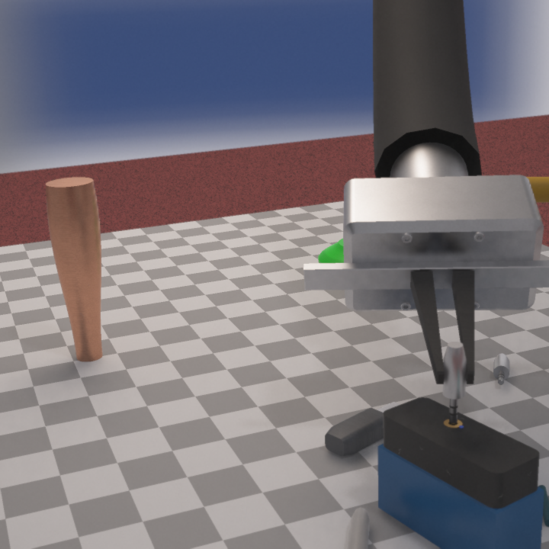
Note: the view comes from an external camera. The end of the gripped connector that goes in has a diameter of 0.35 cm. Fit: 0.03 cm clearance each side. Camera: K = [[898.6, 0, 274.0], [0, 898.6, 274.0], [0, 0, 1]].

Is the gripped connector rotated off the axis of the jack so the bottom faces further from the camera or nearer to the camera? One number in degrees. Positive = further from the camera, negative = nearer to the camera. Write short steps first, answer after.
If it were straight, the gripped connector would be seen about 63° from end-on
It's seen about 60° from end-on
Its top leans 63 - 60 = 3° nearer to the camera, so its bottom points further from the camera
So: 3
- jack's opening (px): (453, 423)
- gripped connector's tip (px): (453, 422)
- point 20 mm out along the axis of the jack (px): (453, 381)
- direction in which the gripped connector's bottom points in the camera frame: [0.05, 0.93, 0.36]
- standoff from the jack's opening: 2.0 mm
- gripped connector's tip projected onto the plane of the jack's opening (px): (453, 426)
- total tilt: 3°
